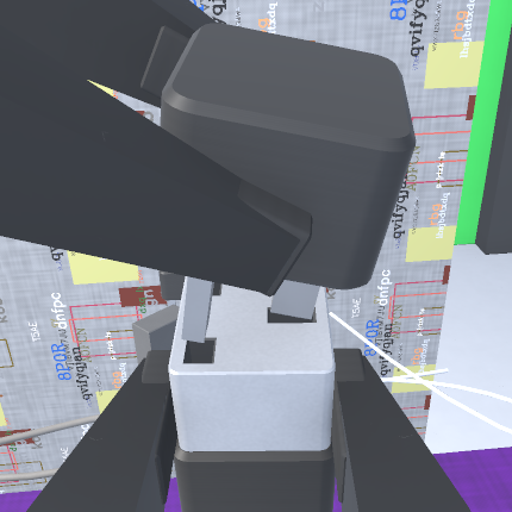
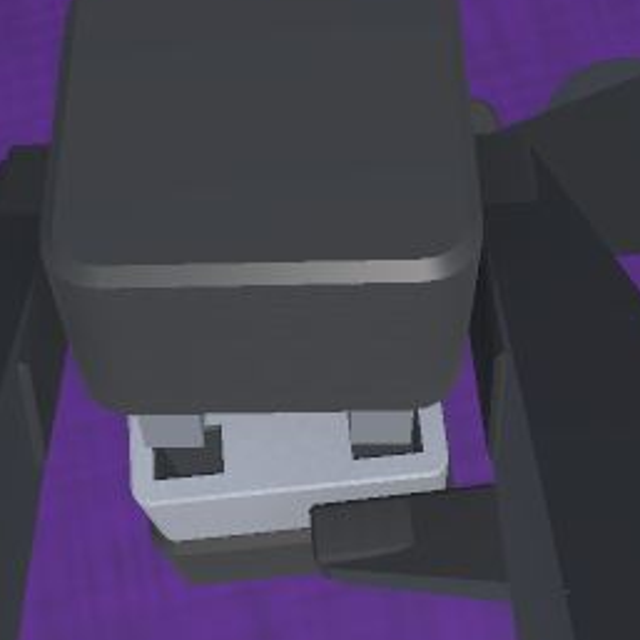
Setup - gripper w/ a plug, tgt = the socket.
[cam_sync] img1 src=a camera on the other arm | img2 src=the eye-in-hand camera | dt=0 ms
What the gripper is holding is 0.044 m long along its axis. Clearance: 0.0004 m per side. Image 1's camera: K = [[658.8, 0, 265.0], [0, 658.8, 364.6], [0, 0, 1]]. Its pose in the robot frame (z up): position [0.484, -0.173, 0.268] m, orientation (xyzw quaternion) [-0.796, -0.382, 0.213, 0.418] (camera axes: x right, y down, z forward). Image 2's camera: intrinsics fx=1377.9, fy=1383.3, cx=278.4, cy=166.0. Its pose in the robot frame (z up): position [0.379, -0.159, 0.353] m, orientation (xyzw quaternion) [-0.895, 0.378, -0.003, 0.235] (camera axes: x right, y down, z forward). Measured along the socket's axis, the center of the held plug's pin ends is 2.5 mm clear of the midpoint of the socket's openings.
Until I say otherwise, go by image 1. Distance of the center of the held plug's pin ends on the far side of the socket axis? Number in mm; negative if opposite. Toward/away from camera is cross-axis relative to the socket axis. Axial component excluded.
0.0
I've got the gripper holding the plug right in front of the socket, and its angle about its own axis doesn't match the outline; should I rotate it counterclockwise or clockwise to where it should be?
Rotate it 4° counterclockwise.
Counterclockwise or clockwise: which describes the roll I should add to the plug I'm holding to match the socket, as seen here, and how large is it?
Counterclockwise, 4°.
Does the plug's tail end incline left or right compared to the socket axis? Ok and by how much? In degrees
10 deg right
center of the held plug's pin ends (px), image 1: [252, 304]
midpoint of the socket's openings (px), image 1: [253, 315]
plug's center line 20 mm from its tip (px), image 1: [269, 213]
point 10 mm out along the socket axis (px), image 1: [251, 271]
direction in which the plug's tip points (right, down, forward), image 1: [-0.16, 0.72, 0.67]
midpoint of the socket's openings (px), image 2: [278, 359]
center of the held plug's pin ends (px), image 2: [277, 352]
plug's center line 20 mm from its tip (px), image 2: [270, 254]
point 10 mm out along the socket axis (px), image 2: [271, 330]
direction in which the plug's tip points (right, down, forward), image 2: [0.03, 0.60, 0.80]
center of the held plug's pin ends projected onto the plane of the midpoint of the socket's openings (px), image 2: [279, 359]
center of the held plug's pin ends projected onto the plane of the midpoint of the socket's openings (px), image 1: [253, 315]
